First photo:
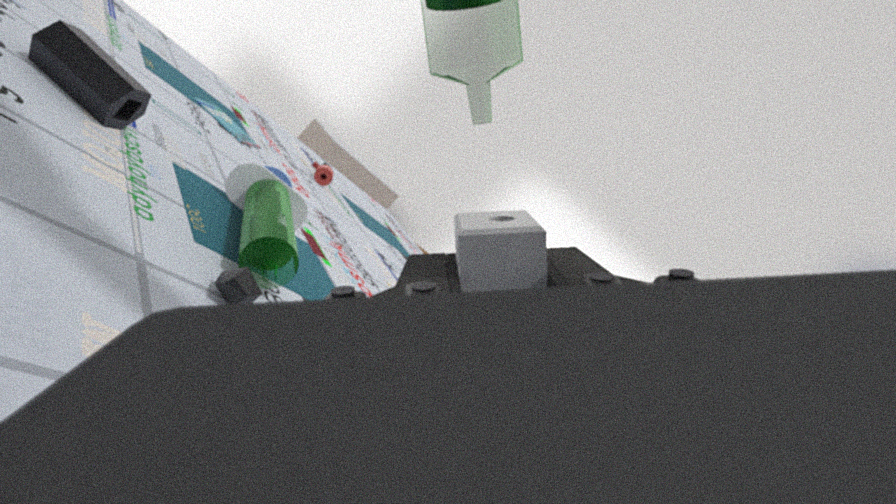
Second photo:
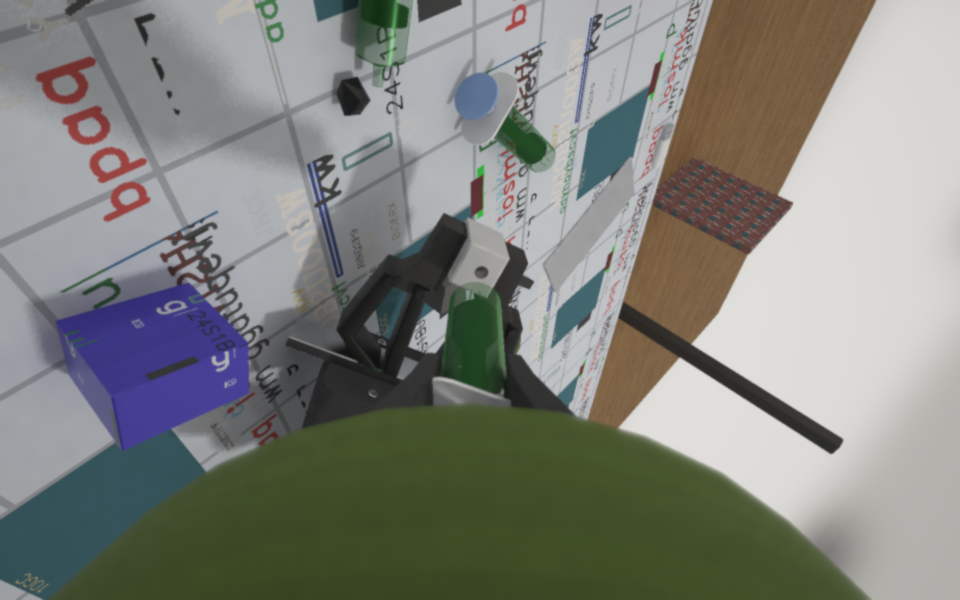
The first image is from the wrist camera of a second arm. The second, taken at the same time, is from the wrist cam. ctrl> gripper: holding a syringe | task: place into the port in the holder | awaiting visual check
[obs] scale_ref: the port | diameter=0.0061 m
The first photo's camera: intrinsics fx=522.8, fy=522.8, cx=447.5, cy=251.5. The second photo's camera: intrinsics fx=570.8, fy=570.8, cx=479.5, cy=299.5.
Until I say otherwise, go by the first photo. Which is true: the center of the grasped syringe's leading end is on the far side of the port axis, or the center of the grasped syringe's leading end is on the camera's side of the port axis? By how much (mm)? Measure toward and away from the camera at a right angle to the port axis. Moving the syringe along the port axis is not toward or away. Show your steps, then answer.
The first photo: leading end at [482, 123], port at [501, 218]
The second photo: leading end at [475, 293], port at [481, 272]
Let g be the gap along the axis, d the offset away from the first photo's camera, and s the offset to the right in the first photo
s ≈ -3.8 mm
In the first photo it looks 20.6 mm out along the axis: 0.98 g + 0.2 d = 20.6
In the second photo it looks 7.8 mm out along the axis: 0.43 g - 0.67 d + 0.61 s = 7.8
Solving: g = 21.3 mm, d = -1.4 mm
Final answer: Camera's side, 1.4 mm
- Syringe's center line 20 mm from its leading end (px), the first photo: [471, 24]
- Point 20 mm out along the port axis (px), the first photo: [500, 128]
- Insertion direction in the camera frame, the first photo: [0.04, 0.97, 0.26]
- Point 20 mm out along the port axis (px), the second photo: [484, 293]
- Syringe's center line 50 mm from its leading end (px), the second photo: [473, 357]
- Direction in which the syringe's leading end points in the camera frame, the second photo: [0.00, -0.42, 0.91]
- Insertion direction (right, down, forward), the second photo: [-0.07, -0.46, 0.88]
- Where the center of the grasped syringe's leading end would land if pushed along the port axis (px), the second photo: [472, 270]
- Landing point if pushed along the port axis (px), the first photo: [485, 220]
